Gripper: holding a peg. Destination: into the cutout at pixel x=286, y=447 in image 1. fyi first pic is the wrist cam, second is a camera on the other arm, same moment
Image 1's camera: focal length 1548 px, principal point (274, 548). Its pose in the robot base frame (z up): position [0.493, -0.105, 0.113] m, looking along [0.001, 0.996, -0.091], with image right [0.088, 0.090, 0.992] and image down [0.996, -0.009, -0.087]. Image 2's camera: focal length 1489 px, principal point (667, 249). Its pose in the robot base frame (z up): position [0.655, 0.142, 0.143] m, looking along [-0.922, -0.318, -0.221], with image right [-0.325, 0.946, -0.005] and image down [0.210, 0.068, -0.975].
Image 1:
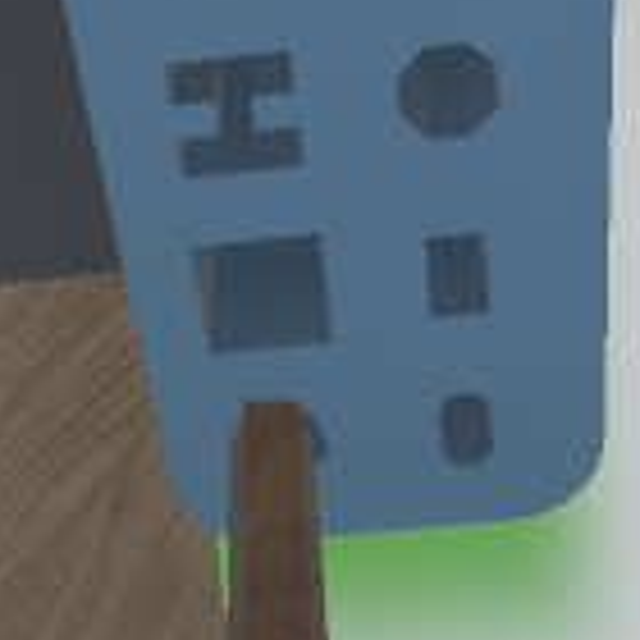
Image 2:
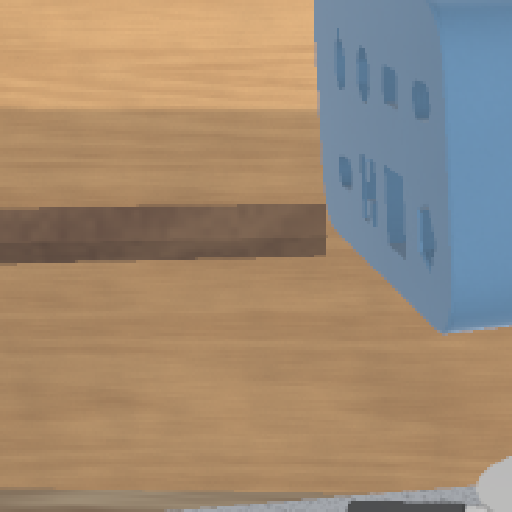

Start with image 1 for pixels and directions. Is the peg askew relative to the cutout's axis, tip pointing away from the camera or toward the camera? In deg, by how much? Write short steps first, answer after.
If it were straight, the peg would be seen about 38° from end-on
It's seen about 30° from end-on
Its back end leans 38 - 30 = 8° toward the camera, so its tip points away from the camera
Answer: away, 8 degrees
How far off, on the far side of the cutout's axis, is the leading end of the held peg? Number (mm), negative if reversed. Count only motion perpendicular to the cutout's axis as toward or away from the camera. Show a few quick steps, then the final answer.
Image 1: tip at (271, 430), cutout at (286, 447)
Image 2: tip at (324, 227), cutout at (426, 236)
Let g be the gap along the axis, d the offset away from image 1's camera, and s the offset to the right in image 1
s ≈ -1.4 mm
In image 1 it looks -1.5 mm out along the axis: 0.63 g + 0.78 d + 0.01 s = -1.5
In image 2 it looks 13.5 mm out along the axis: 0.97 g - 0.22 d - 0.08 s = 13.5
Solving: g = 11.3 mm, d = -11.0 mm
Answer: -11.0
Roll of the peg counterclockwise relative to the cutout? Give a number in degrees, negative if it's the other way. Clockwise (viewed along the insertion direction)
-7
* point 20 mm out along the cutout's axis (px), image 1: (285, 586)
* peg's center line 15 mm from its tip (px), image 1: (274, 523)
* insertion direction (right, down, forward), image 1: [0.01, -0.68, 0.74]
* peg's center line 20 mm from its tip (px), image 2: (170, 230)
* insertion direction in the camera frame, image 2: [0.92, -0.09, 0.38]
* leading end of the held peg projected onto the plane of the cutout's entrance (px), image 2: (406, 220)
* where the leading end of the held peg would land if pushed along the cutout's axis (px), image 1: (272, 356)
